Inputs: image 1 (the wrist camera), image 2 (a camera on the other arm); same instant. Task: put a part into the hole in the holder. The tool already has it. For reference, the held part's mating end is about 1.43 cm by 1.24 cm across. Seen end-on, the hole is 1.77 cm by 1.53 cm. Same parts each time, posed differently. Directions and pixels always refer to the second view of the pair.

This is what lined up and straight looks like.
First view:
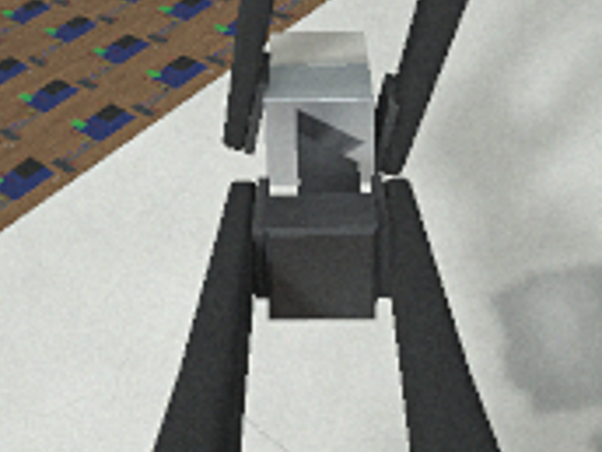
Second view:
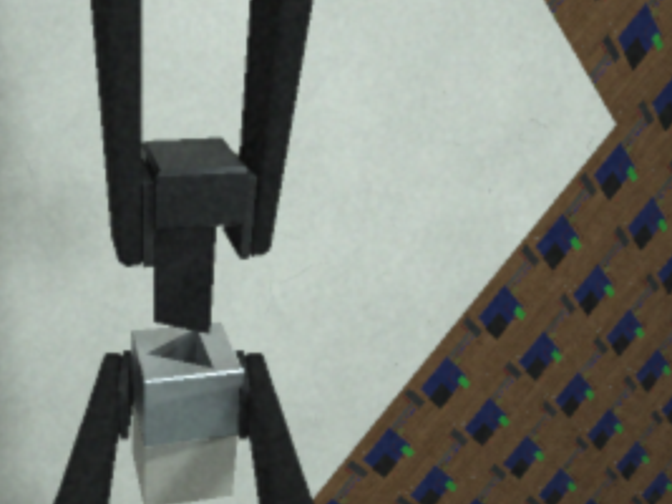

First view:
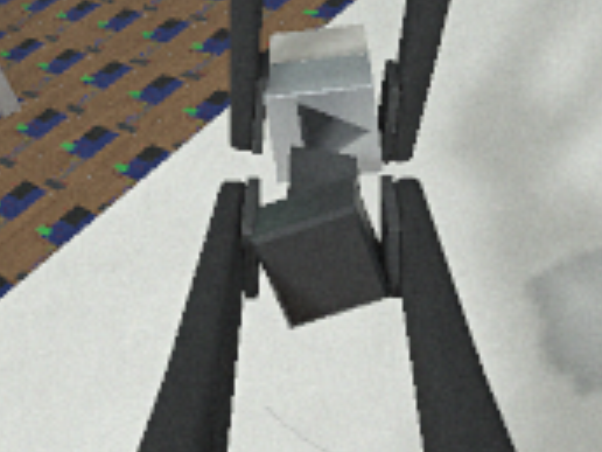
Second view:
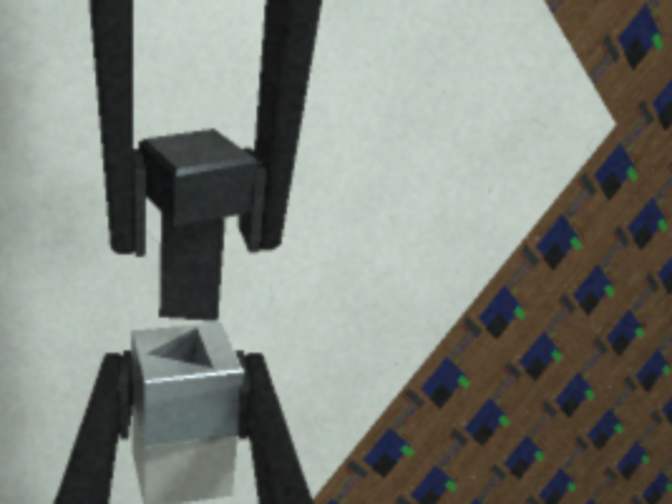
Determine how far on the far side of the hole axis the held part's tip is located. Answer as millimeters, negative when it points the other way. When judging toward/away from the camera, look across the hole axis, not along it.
3
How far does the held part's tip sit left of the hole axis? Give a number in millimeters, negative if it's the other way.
-1
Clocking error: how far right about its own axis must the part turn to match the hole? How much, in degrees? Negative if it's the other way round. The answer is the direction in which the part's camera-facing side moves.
-13.2
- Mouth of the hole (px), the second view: [185, 349]
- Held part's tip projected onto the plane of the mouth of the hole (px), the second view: [188, 341]
